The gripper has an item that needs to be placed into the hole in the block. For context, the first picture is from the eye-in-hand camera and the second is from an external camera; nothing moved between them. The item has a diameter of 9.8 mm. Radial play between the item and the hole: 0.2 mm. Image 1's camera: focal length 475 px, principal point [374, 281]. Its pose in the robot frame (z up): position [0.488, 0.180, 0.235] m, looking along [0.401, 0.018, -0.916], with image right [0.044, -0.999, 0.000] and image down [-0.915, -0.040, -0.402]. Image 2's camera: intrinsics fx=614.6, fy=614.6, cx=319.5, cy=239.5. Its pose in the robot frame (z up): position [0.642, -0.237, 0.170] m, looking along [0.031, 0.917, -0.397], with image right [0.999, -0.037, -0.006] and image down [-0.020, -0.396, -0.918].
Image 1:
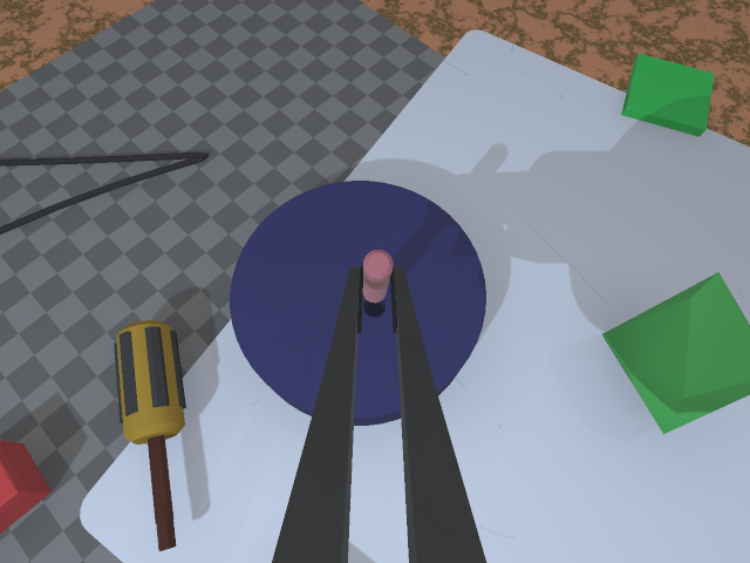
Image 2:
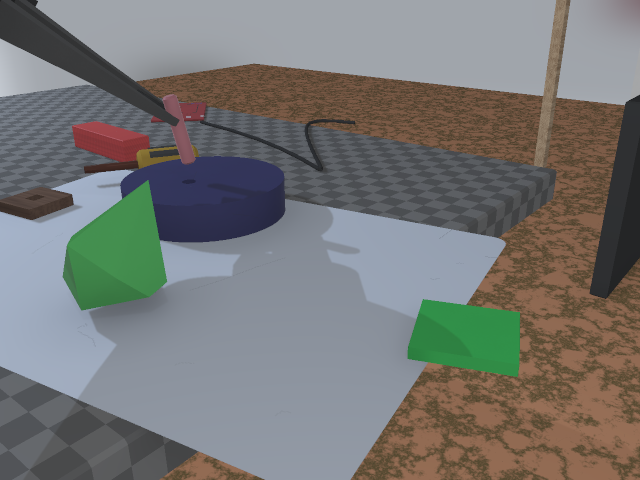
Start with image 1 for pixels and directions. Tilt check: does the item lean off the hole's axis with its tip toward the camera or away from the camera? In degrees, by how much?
away, 11 degrees
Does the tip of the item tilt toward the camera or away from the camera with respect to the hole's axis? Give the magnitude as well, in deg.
away, 11 degrees
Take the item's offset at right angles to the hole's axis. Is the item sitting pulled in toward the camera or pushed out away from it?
Pushed out away from the camera, 1.3 mm.
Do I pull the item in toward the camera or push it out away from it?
Pull it in toward the camera, 1.3 mm.
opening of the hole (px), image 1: [374, 306]
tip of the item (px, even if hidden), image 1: [374, 292]
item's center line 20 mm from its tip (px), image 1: [375, 281]
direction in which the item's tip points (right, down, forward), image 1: [-0.03, 0.22, 0.98]
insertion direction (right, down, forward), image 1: [0.00, 0.40, 0.92]
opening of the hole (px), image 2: [189, 181]
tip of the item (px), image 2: [189, 162]
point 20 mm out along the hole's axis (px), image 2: [186, 154]
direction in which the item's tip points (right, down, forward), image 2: [0.19, 0.88, 0.43]
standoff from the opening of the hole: 13.8 mm
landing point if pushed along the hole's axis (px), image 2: [191, 181]
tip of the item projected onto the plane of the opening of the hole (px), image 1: [374, 303]
